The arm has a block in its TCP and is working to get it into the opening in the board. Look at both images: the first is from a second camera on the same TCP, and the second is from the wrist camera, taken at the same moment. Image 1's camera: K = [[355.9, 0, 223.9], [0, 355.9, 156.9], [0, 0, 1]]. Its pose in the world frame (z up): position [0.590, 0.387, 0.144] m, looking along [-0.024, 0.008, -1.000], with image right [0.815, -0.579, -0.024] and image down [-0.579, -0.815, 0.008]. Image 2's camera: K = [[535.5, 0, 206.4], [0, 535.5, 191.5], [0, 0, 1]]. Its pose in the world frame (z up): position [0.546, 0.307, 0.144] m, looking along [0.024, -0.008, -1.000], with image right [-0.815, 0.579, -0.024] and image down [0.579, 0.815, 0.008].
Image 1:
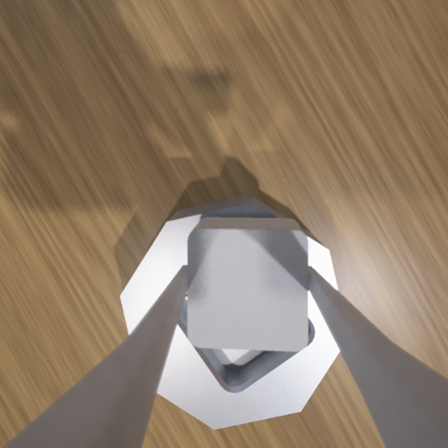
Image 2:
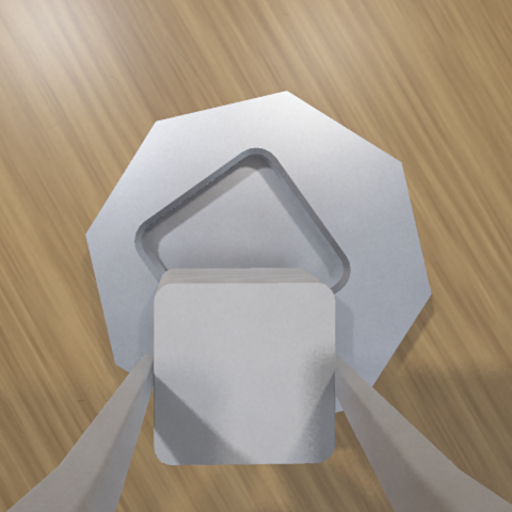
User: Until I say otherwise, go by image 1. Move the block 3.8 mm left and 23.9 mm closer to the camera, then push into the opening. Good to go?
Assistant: No. That move goes the wrong way. Swing the block's tail end 3 degrees right, pivoting on its leading end. Twist it 35 degrees counterclockwise, as seen from its tail end. Move the block 3.8 mm left and 23.9 mm farther from the camera. Then slide it straight in.

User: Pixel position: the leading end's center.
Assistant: (247, 268)

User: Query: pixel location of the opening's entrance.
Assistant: (243, 322)

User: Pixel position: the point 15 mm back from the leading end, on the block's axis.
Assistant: (247, 281)

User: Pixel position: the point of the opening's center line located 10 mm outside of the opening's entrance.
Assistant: (244, 333)

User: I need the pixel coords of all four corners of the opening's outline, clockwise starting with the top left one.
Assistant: (171, 309), (256, 249), (316, 335), (231, 394)

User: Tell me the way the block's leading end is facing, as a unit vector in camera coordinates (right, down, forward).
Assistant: [0.07, -0.01, 1.00]

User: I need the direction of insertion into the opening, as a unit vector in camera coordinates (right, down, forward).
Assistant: [0.02, -0.01, 1.00]

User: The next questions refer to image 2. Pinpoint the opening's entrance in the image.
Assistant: (242, 255)

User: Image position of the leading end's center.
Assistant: (236, 344)

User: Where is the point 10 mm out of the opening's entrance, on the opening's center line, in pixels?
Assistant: (243, 260)

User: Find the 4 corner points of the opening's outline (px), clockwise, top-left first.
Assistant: (132, 236), (260, 145), (352, 274), (223, 364)

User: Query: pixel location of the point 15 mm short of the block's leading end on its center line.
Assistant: (241, 362)

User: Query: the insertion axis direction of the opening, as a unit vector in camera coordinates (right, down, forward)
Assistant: [0.02, -0.01, 1.00]

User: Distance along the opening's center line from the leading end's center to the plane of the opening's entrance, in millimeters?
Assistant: 3.7 mm

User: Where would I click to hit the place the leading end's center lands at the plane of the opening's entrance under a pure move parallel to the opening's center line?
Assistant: (236, 340)

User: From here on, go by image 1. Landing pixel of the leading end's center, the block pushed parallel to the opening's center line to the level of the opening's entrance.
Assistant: (247, 265)
